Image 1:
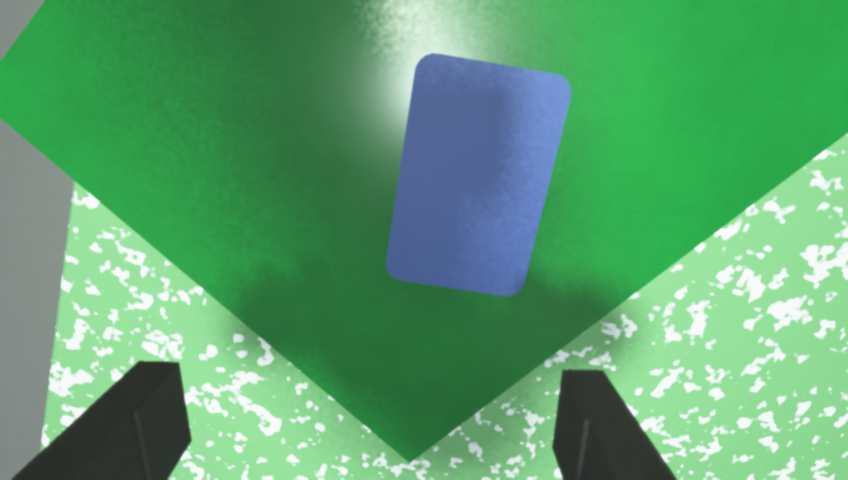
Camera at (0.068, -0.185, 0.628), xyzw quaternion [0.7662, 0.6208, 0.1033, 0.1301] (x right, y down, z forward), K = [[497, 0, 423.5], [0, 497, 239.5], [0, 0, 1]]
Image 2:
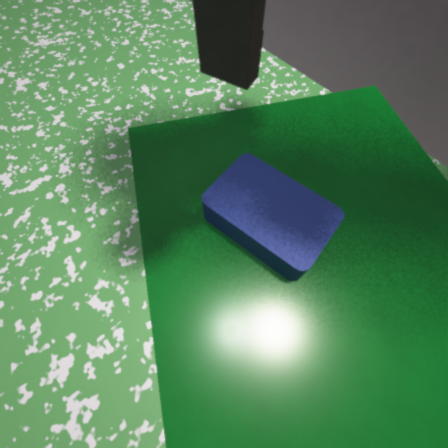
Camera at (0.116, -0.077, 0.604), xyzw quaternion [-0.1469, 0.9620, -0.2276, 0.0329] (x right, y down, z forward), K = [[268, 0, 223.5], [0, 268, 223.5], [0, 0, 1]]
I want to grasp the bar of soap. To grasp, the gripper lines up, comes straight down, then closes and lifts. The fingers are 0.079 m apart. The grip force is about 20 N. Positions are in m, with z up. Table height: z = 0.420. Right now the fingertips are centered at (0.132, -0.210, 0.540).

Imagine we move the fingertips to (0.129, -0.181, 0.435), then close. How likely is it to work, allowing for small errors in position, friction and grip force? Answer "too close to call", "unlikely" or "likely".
likely

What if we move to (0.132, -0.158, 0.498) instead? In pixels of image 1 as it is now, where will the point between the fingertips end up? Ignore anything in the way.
(564, 280)

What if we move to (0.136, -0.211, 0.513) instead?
(382, 355)
